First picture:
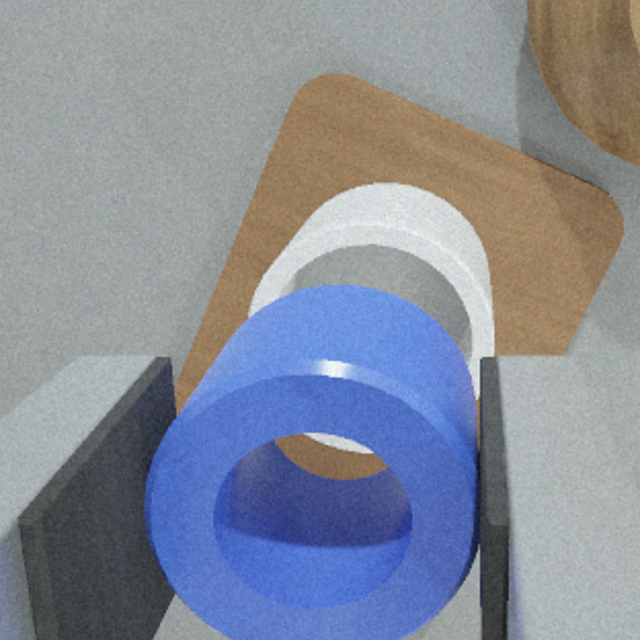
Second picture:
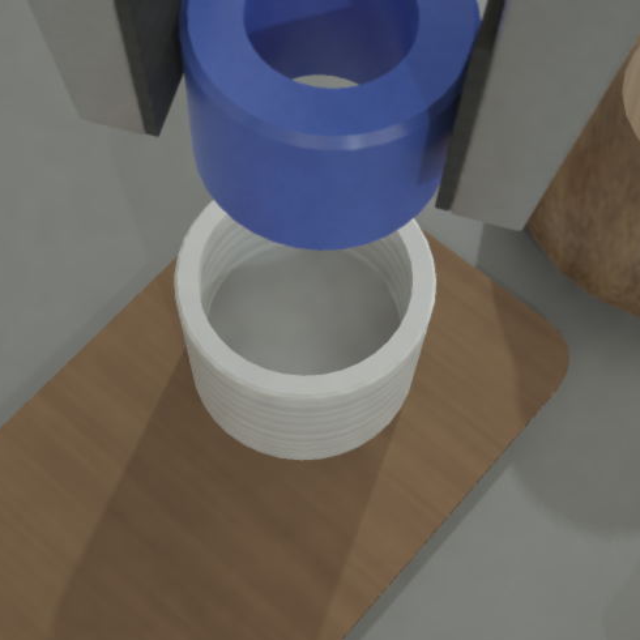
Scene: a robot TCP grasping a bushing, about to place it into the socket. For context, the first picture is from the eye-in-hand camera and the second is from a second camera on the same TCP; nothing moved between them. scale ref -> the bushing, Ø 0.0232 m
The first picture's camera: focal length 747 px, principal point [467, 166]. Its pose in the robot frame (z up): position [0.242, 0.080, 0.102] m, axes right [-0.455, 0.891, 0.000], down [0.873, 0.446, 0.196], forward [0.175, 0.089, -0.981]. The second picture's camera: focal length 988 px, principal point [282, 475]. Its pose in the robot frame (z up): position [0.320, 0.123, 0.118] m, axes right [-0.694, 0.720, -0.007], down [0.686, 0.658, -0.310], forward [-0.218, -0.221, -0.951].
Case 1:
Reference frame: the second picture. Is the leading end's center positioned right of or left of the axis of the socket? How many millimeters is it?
1.0 mm right
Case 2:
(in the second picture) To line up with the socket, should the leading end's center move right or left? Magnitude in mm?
1.0 mm left
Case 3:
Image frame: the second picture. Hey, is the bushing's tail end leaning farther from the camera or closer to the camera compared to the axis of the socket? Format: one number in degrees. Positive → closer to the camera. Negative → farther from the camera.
0.4
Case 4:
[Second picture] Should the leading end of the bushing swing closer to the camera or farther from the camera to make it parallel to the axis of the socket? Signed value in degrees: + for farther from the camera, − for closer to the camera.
-0.4
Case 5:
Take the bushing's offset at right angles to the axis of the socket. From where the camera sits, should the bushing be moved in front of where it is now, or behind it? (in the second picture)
in front
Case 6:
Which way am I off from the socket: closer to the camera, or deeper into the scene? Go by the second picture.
Deeper into the scene.
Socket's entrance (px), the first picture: [370, 342]
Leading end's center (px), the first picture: [343, 410]
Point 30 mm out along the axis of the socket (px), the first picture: [319, 513]
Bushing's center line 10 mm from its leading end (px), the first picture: [324, 480]
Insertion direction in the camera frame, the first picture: [0.00, -0.20, 0.98]
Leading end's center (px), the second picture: [320, 136]
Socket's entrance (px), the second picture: [305, 276]
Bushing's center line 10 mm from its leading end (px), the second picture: [327, 58]
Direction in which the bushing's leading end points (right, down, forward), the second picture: [-0.02, 0.30, 0.95]
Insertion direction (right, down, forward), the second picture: [0.01, 0.31, 0.95]
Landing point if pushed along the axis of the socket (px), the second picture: [315, 254]
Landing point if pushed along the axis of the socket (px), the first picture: [372, 318]
